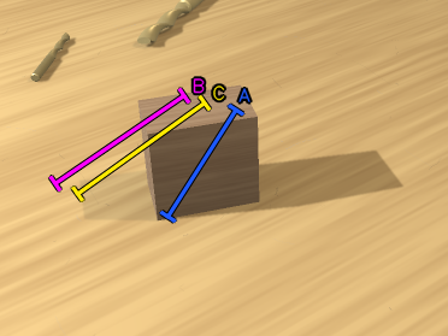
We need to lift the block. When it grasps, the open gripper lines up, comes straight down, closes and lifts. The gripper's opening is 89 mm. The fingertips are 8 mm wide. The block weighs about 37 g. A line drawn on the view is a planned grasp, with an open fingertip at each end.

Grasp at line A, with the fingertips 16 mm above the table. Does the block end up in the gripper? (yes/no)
yes
